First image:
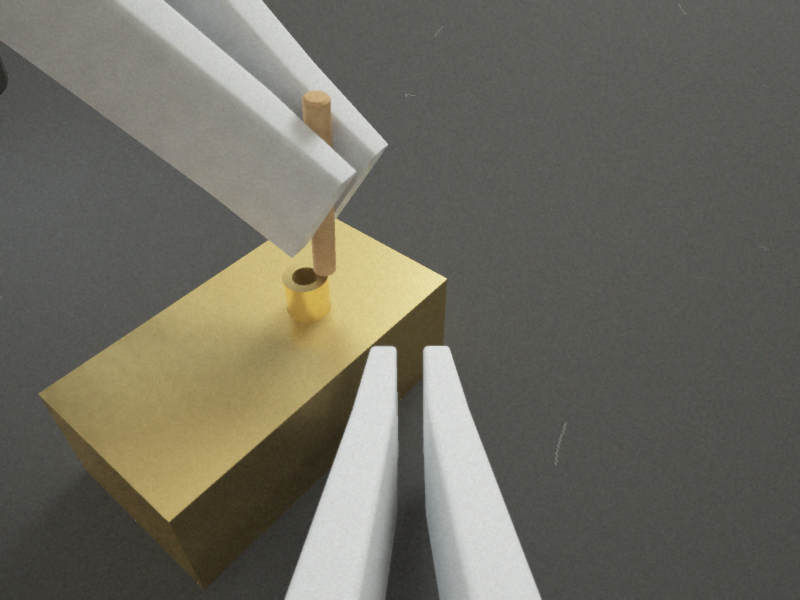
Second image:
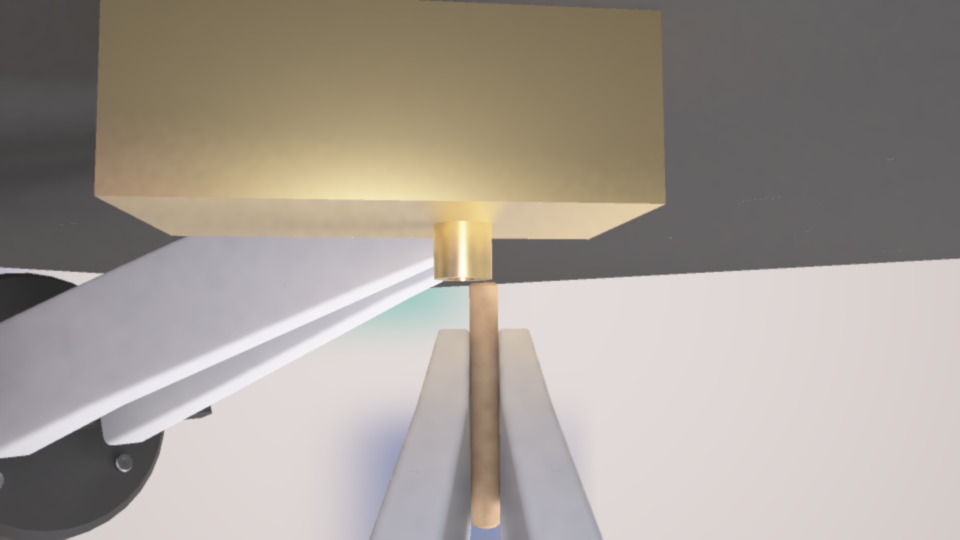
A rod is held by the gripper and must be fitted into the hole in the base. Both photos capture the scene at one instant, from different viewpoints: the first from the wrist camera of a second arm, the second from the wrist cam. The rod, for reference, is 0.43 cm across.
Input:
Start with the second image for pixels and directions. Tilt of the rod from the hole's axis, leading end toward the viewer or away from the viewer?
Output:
toward
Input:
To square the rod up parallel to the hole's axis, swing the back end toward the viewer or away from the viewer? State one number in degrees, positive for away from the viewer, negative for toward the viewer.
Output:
-3
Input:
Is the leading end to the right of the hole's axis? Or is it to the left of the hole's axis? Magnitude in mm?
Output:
right, 3.1 mm
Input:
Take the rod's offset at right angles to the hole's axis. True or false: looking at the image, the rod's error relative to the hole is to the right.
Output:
True
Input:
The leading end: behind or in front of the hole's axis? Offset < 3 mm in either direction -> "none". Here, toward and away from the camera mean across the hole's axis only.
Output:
none
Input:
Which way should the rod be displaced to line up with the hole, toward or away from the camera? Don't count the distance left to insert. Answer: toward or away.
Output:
toward
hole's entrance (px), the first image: [305, 276]
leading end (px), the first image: [324, 269]
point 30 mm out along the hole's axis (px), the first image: [284, 135]
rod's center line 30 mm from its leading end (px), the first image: [318, 132]
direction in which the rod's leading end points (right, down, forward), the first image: [-0.04, 0.69, 0.73]
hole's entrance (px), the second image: [462, 279]
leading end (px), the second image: [483, 282]
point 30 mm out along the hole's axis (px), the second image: [463, 486]
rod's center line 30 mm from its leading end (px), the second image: [485, 483]
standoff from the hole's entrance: 0.4 mm
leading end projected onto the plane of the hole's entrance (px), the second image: [483, 280]
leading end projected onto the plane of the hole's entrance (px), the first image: [325, 271]
